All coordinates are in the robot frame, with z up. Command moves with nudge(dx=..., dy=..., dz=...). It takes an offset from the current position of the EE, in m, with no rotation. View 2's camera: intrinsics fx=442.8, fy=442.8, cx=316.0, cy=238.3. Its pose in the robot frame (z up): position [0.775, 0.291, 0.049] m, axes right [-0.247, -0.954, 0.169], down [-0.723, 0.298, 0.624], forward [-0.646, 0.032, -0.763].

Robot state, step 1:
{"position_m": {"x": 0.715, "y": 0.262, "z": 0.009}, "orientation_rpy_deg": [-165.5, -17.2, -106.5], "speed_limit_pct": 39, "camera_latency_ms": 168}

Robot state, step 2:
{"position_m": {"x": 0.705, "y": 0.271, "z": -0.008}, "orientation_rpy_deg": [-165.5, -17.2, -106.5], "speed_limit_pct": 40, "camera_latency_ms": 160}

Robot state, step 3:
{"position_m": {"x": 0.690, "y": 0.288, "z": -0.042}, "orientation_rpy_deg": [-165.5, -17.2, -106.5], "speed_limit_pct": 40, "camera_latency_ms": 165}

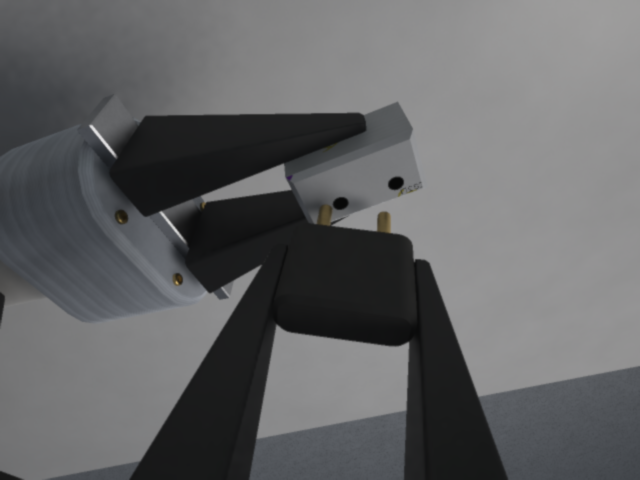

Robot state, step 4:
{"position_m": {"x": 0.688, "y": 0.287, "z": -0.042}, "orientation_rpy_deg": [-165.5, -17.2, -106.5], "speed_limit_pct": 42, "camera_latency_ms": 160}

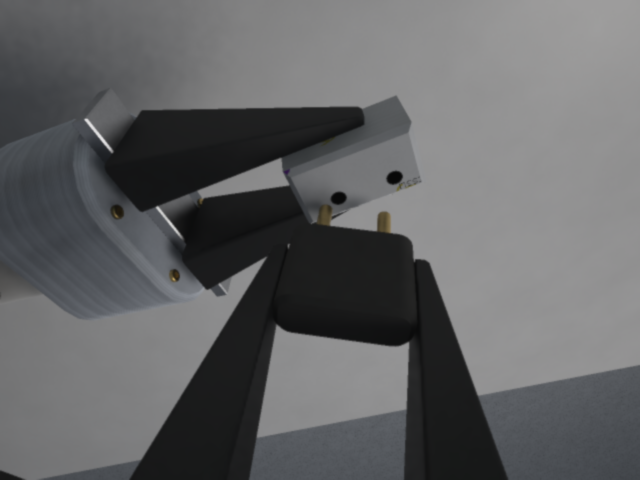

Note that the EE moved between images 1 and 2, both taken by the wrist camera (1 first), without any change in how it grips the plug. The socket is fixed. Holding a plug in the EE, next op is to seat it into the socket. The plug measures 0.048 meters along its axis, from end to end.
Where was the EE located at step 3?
{"x": 0.690, "y": 0.288, "z": -0.042}
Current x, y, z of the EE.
{"x": 0.688, "y": 0.287, "z": -0.042}
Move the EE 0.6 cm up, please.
nudge(dx=0.000, dy=0.000, dz=0.006)
